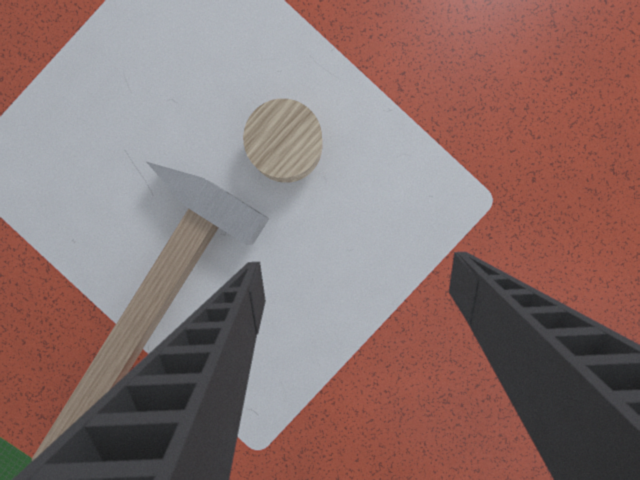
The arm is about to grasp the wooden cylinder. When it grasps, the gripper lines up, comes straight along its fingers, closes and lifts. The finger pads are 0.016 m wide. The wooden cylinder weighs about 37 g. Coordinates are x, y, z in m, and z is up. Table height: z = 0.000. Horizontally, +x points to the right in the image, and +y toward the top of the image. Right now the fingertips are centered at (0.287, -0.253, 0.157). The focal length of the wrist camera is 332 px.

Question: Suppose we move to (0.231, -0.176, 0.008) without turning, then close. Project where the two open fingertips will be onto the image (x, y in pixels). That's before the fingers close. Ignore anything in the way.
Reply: (225, 158) and (306, 153)

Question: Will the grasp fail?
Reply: Yes.

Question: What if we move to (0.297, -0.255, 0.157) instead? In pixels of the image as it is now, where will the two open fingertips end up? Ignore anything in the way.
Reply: (290, 285) and (478, 276)
